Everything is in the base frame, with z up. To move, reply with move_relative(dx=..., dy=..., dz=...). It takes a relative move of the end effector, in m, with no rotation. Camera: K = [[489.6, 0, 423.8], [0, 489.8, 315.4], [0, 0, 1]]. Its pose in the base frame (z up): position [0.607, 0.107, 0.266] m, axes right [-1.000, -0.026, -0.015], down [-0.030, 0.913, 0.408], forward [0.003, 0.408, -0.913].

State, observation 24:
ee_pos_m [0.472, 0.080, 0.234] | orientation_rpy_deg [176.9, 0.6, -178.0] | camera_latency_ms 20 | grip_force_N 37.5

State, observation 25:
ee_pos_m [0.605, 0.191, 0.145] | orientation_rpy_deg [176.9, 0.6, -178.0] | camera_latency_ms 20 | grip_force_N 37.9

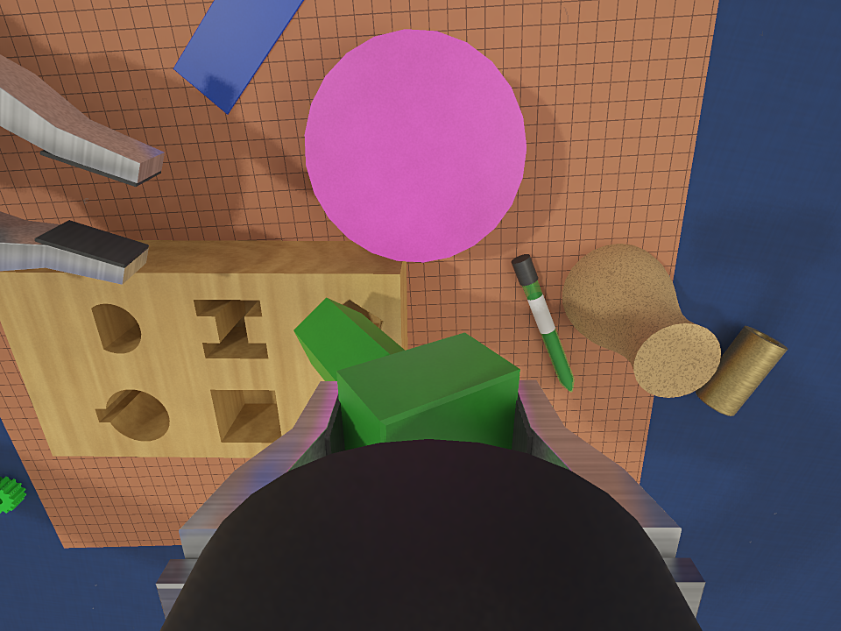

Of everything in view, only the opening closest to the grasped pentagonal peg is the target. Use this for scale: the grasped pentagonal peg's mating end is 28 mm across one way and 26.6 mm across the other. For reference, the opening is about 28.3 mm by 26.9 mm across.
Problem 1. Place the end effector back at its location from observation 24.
move_relative(dx=-0.133, dy=-0.111, dz=0.089)
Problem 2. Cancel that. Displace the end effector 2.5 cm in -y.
move_relative(dx=0.000, dy=-0.025, dz=0.000)
